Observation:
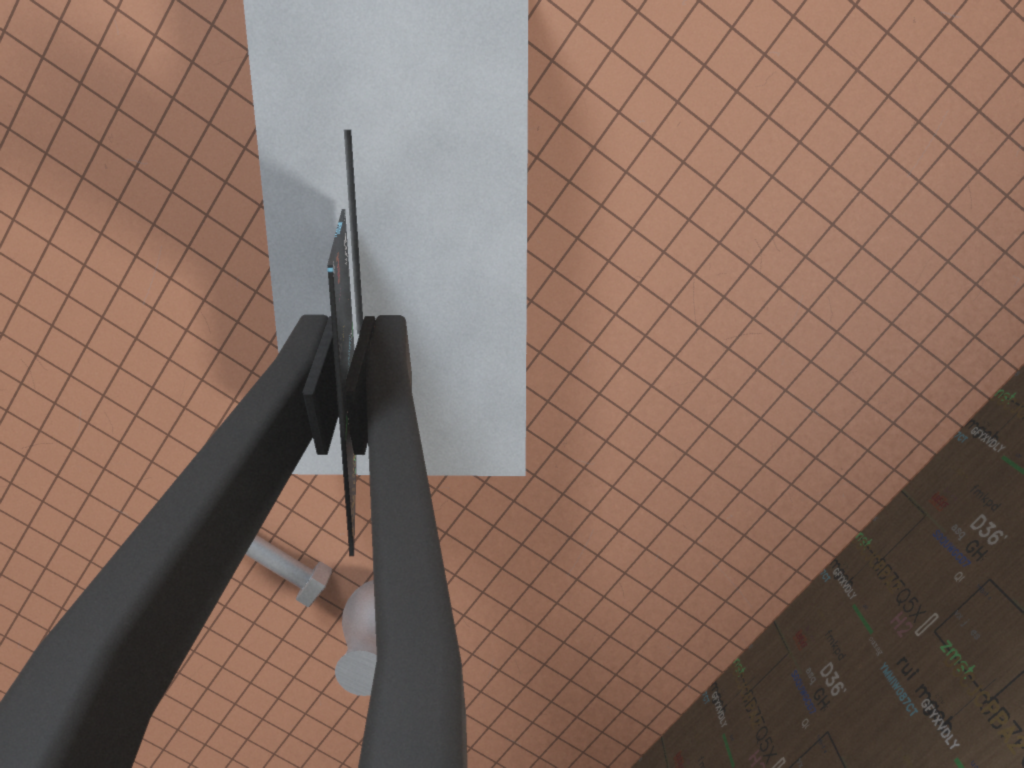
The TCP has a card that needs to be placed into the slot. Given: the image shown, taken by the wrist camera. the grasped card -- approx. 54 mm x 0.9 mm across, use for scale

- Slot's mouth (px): [354, 236]
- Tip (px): [350, 308]
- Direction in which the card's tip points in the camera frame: [-0.17, -0.31, 0.93]

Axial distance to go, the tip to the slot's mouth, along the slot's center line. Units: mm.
Unclear from nearly end-on: roughly 0 to 17 mm. A side view would help.
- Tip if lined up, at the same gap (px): [351, 238]

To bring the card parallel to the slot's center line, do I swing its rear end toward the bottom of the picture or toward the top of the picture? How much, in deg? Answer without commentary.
0°

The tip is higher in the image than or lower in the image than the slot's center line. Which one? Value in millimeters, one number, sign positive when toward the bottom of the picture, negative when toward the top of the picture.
19.3

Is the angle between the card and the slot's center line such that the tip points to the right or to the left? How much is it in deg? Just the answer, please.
11° left

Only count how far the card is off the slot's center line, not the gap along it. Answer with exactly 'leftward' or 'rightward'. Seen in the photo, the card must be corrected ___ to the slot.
rightward

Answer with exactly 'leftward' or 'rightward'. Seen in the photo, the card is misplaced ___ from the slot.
leftward
